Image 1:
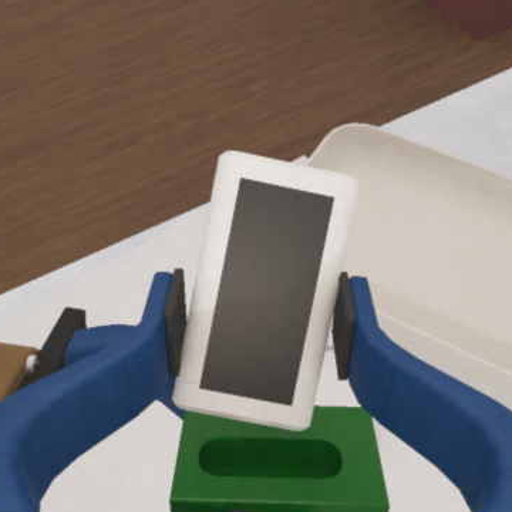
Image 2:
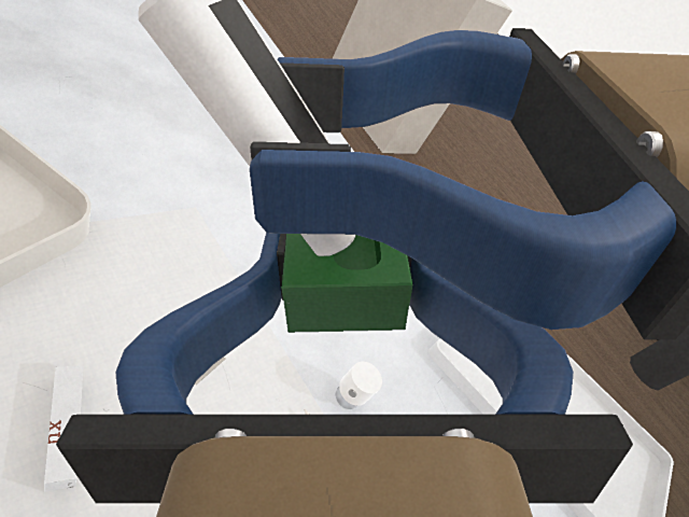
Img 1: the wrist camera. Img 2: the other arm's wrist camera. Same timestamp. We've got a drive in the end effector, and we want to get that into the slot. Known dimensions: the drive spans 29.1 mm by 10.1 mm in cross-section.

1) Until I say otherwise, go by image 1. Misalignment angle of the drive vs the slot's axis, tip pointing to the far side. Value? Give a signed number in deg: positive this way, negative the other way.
-31
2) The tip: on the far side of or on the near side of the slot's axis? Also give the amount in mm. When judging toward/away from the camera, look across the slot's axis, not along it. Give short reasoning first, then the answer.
Image 1: tip at (240, 416), slot at (270, 457)
Image 2: tip at (339, 219), slot at (355, 226)
Let g be the gap along the axis, d the offset away from image 1's camera, and s the offset to the right in image 1
s ≈ -6.5 mm
In image 1 it looks 8.0 mm out along the axis: 0.69 g + 0.73 d + 0.03 s = 8.0
In image 2 it looks -3.5 mm across the axis (right is positive): -1.0 d - 0.07 s = -3.5
Solving: g = 7.7 mm, d = 4.0 mm
So: 4.0 mm to the far side
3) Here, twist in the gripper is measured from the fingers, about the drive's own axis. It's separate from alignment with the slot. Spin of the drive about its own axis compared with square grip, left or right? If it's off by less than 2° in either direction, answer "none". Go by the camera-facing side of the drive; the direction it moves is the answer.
Right
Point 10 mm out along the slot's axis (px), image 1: (271, 422)
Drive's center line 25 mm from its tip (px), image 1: (263, 298)
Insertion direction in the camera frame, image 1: [-0.02, 0.82, 0.57]
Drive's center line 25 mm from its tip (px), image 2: (274, 125)
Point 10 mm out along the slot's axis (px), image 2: (356, 193)
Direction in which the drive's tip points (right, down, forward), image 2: [0.51, 0.71, 0.48]
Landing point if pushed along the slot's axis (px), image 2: (339, 244)
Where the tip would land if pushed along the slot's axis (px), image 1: (240, 442)
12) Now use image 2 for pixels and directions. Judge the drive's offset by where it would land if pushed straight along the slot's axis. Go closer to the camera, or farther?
Farther.
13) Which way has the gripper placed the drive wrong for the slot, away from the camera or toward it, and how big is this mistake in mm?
Toward the camera, 6.7 mm.
